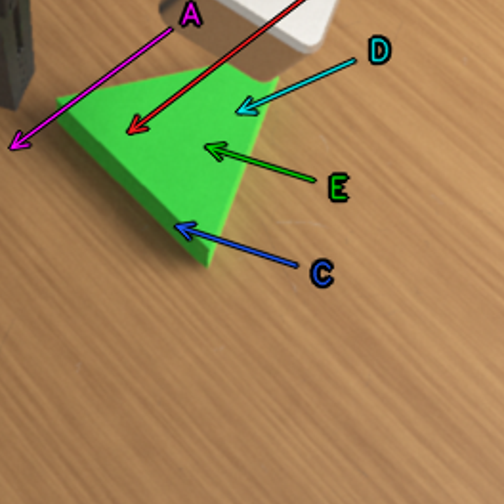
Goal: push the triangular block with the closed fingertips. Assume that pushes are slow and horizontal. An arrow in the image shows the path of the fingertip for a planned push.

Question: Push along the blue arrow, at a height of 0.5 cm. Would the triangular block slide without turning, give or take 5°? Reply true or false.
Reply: false
